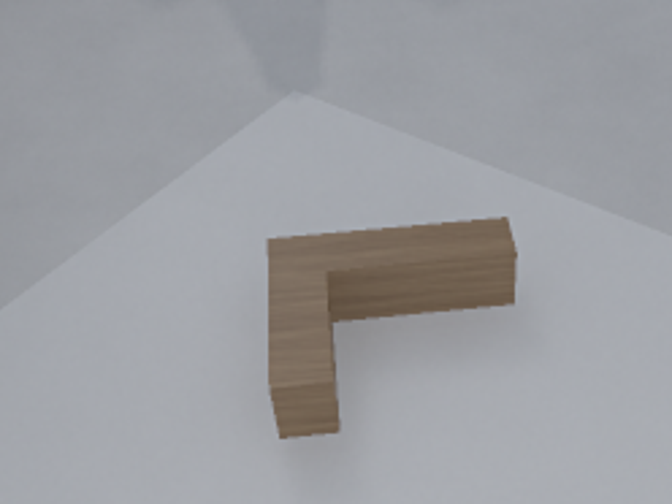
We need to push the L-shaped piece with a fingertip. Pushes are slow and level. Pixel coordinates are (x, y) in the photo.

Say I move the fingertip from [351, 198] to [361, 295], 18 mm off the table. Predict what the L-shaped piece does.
It slides along with almost no turn.
